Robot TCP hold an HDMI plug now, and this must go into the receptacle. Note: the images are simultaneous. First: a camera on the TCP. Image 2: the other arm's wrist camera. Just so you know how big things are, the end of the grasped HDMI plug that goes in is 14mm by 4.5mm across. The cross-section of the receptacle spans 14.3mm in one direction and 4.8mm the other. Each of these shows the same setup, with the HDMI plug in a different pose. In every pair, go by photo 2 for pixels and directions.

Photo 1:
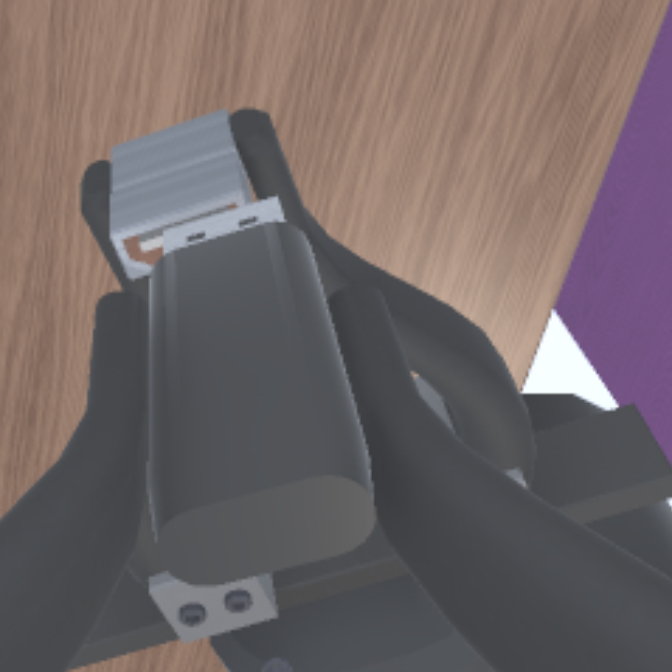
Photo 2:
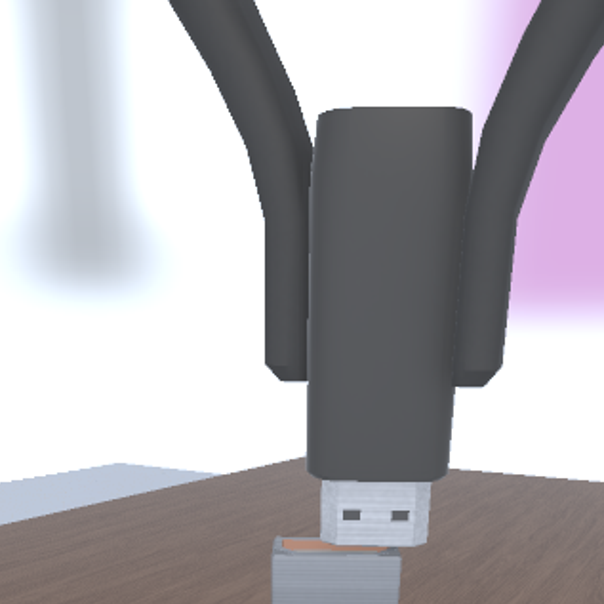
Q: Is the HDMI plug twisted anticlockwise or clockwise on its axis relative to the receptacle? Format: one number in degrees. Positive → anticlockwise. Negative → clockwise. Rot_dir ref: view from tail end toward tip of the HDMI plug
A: -1

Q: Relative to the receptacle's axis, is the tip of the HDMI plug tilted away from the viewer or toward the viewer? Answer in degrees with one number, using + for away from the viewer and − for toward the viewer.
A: -4

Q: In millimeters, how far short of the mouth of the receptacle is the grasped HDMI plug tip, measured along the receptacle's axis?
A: 1 mm

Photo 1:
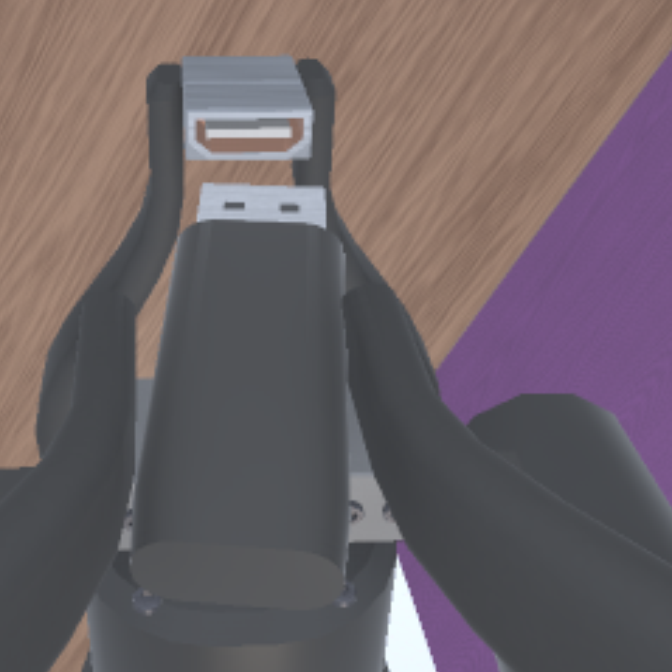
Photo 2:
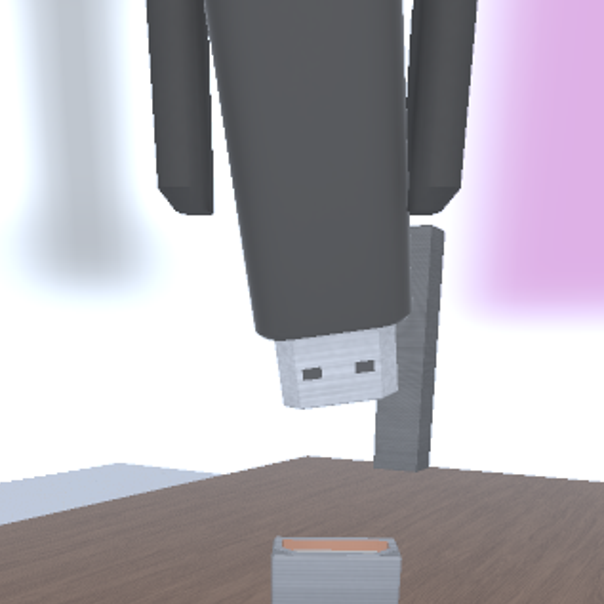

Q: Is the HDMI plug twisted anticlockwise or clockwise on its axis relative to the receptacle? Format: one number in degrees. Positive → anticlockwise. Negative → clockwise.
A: 1

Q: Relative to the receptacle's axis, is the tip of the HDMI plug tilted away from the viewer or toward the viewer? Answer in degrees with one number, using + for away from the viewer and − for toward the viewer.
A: 12

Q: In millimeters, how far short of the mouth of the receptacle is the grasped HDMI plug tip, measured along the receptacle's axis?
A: 19 mm

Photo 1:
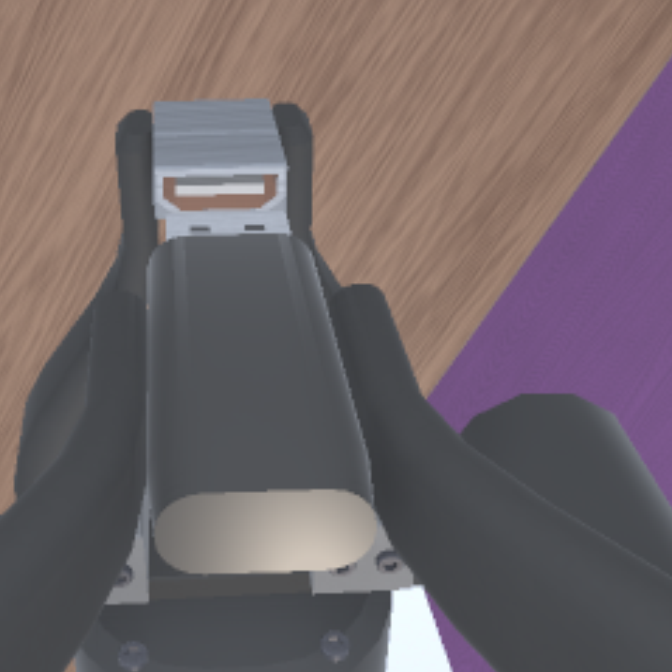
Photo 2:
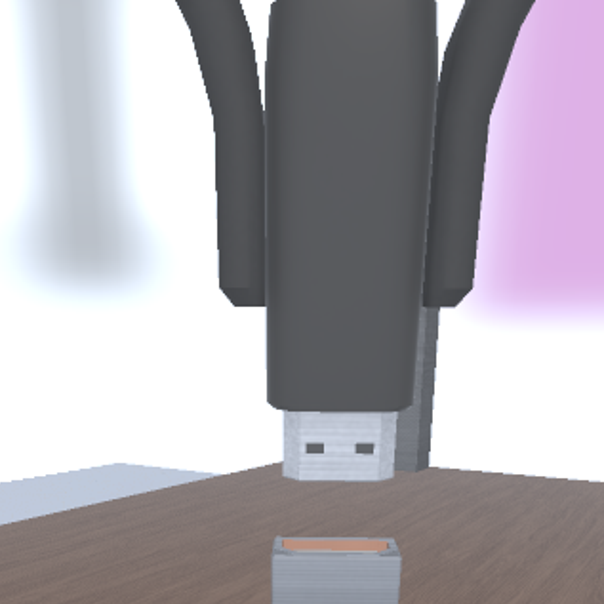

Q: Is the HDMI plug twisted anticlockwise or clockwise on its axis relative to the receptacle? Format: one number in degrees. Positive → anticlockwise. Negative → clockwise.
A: 0

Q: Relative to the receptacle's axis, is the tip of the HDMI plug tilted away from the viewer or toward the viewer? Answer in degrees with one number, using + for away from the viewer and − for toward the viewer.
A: 0

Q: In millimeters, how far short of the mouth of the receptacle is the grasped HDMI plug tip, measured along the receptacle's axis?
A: 9 mm
